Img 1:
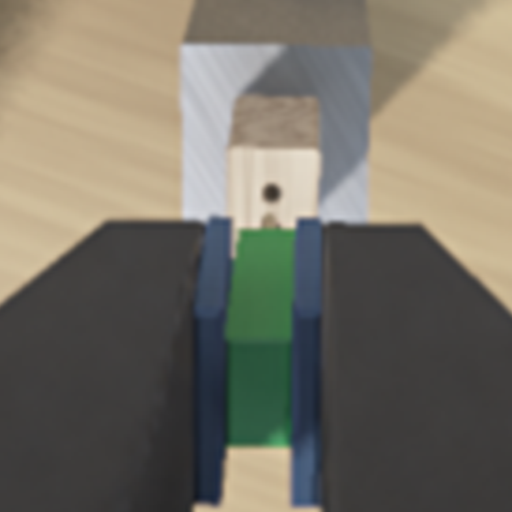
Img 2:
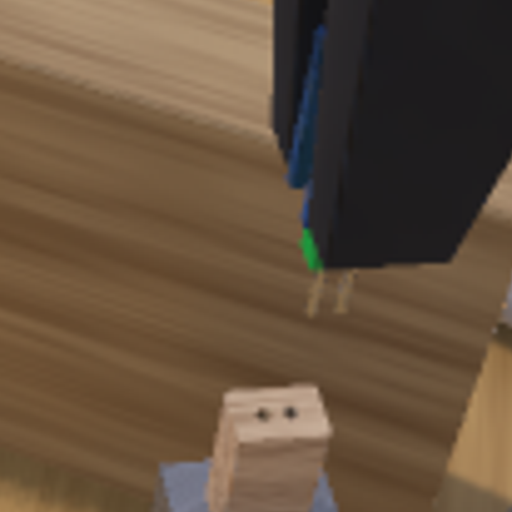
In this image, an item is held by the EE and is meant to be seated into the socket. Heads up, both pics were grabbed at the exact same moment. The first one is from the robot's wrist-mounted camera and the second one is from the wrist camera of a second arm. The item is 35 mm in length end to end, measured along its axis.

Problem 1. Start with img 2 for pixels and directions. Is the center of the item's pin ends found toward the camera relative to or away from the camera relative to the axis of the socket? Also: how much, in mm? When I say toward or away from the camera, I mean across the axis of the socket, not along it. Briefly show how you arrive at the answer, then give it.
Img 2: leading end at [325, 311], socket at [278, 413]
Img 1: leading end at [268, 241], socket at [271, 212]
Let g be the gap along the axis, d the offset away from img 2's camera, and s the offset to the right in img 2
s ≈ 2.7 mm
In img 2 it looks 13.0 mm out along the axis: 0.67 g + 0.74 d - 0.01 s = 13.0
In img 1 it looks -0.1 mm across the axis (right is positive): -0.93 d + 0.36 s = -0.1
Solving: g = 18.2 mm, d = 1.2 mm
Final answer: Away, 1.2 mm
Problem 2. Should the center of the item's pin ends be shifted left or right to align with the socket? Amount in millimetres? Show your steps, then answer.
Leading end at [325, 311], socket at [278, 413]
Gap along the axis ≈ 18.2 mm
Pushed straight in, it lands at [300, 411]
Its miss has a component of 21.4 px right
Scale that way ≈ 8.06 px/mm
Offset = 21.4 / 8.06 = 2.7 mm
Final answer: Left, 2.7 mm
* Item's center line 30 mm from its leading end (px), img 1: [260, 368]
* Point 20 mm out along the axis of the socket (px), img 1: [267, 281]
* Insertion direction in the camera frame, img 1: [0.02, -0.35, 0.94]
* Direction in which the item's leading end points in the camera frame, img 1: [0.02, -0.35, 0.94]
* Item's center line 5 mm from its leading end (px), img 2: [332, 281]
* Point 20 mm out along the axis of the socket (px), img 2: [304, 302]
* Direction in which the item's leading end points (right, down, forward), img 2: [-0.06, 0.65, 0.75]
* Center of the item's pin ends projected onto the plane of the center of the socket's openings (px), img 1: [272, 181]
